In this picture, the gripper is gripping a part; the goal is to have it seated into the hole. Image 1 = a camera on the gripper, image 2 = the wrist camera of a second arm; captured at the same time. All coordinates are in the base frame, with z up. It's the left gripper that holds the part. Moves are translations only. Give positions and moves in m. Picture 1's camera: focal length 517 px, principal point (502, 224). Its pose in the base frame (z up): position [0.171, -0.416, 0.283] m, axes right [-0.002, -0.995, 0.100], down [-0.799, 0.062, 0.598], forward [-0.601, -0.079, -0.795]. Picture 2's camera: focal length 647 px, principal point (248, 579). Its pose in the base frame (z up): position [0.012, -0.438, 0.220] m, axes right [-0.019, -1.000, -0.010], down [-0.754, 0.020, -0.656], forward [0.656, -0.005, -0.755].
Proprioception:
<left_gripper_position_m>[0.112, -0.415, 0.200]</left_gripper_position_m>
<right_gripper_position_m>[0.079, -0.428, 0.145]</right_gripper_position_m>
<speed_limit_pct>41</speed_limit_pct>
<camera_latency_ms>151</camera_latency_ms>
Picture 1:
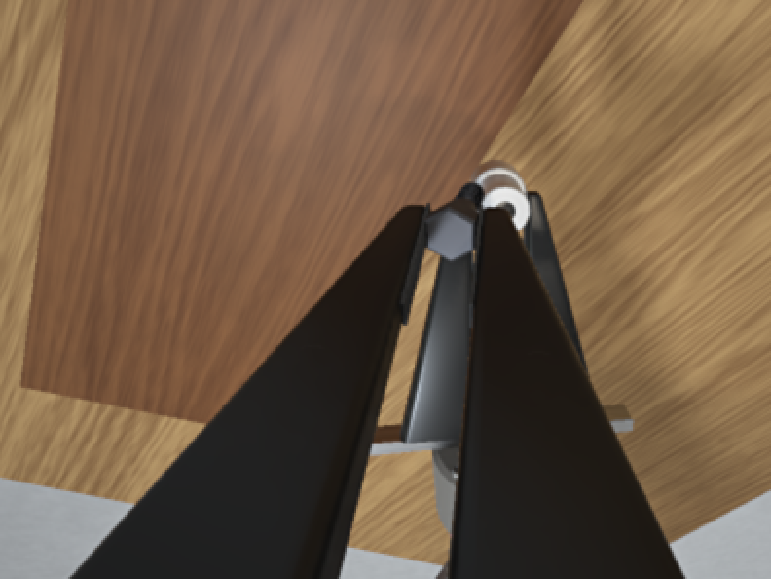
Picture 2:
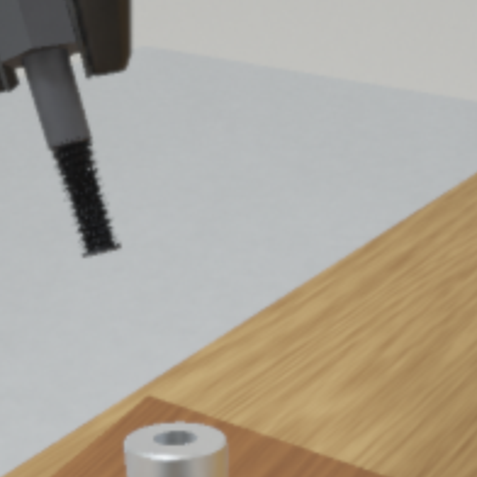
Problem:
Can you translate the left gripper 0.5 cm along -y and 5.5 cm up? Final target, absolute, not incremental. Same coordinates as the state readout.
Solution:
[0.112, -0.420, 0.255]
